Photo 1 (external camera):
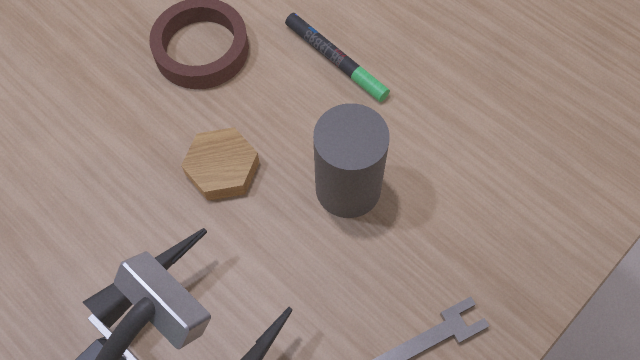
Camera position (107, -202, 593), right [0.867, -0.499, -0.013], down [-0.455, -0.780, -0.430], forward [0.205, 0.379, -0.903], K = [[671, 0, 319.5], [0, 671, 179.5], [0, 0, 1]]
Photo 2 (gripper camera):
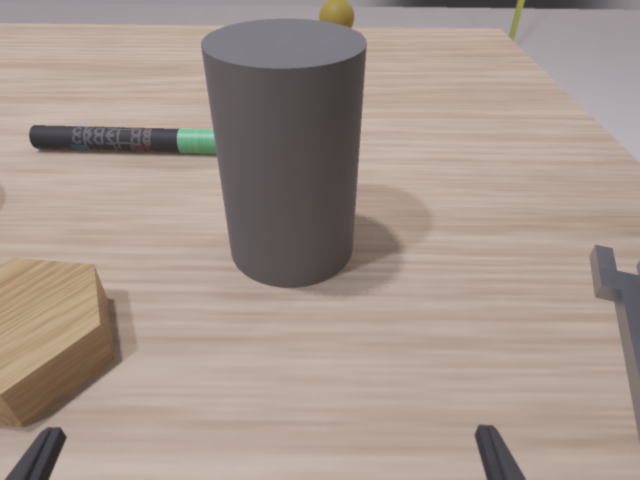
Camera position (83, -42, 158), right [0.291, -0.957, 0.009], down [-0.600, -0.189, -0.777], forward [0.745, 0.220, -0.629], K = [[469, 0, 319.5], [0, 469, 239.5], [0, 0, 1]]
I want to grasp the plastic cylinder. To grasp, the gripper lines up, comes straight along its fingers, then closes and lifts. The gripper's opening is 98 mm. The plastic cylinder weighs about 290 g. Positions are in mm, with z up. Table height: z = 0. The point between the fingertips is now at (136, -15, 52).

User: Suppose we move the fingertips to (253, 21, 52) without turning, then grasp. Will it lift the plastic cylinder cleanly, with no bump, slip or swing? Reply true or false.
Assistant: true

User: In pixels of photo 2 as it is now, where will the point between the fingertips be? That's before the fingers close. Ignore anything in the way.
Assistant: (293, 167)

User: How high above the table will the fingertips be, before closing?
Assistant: 52 mm
